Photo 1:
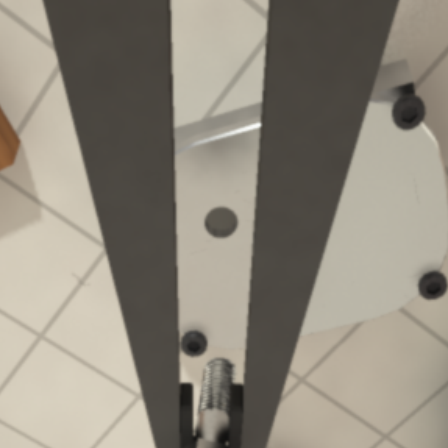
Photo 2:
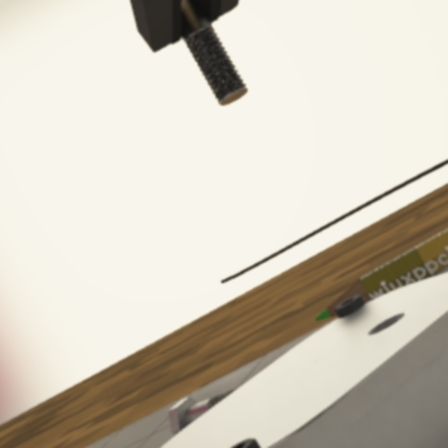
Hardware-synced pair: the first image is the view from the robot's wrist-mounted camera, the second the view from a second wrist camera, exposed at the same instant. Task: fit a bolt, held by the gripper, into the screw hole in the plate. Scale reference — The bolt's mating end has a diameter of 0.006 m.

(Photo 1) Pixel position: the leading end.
(220, 368)
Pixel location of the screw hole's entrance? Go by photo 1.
(221, 222)
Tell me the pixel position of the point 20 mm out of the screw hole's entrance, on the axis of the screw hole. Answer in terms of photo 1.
(220, 272)
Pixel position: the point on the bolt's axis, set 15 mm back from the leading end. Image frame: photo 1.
(212, 429)
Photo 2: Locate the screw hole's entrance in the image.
(386, 324)
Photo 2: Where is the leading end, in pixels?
(234, 97)
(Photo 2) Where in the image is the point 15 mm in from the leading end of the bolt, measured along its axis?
(194, 26)
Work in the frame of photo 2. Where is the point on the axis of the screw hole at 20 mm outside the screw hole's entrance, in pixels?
(321, 219)
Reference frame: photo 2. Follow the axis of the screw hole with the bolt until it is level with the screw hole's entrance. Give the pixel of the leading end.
(374, 325)
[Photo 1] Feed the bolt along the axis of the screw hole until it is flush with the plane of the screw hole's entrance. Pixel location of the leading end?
(221, 243)
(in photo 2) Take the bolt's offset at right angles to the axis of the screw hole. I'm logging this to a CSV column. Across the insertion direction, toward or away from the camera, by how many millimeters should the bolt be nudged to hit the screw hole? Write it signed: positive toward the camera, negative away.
4
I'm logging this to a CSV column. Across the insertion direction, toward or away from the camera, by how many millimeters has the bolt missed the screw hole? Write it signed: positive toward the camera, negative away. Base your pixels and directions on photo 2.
-4
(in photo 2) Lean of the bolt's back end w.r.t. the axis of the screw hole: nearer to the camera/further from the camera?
further
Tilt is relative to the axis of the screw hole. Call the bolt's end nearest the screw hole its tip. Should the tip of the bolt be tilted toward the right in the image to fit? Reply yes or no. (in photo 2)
yes
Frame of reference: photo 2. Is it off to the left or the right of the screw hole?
left
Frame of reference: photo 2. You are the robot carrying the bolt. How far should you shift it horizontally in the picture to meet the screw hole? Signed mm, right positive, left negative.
+2 mm
